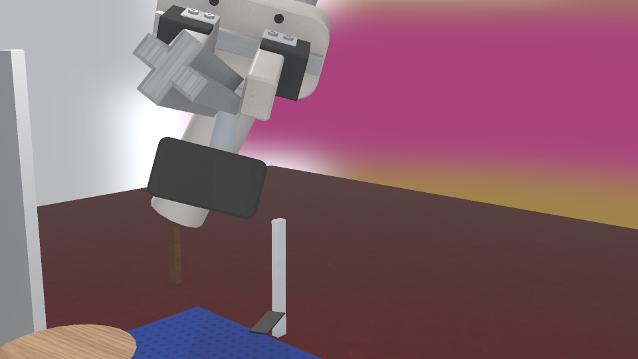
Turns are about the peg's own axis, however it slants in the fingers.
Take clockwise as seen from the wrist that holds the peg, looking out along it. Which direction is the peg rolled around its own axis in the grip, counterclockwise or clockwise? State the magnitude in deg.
25° counterclockwise
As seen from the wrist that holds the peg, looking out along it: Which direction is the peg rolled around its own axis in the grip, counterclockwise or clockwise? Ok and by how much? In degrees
25° counterclockwise
